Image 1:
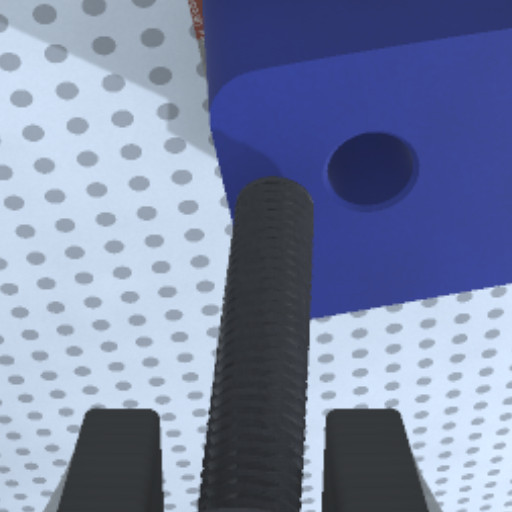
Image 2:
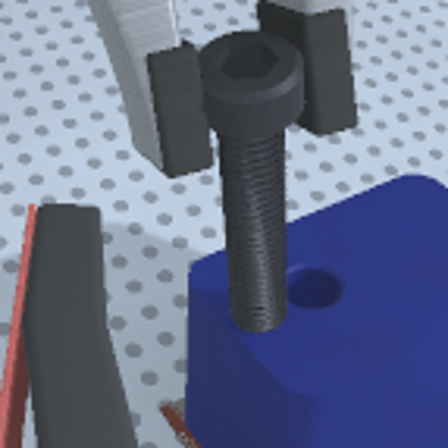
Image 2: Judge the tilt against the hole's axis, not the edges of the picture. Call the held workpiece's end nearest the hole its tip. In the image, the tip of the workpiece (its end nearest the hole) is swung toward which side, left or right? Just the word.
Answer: right
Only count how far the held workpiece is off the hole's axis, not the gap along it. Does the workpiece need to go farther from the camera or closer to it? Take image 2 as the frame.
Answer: Farther from the camera, by 11.0 mm.
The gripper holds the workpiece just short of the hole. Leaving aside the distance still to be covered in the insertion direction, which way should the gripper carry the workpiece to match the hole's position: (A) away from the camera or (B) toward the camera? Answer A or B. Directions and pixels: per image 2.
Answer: A
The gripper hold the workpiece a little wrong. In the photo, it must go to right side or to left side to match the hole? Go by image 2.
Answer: Right side
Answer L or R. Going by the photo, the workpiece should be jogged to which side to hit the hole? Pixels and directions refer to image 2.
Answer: R
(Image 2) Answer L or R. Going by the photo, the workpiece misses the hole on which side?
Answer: L
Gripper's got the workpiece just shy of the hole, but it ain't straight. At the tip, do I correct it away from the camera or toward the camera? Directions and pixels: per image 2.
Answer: Toward
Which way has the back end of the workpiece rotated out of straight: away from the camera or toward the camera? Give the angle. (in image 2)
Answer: Toward the camera, 9°
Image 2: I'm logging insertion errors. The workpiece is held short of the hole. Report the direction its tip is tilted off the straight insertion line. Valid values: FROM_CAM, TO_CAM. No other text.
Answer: FROM_CAM
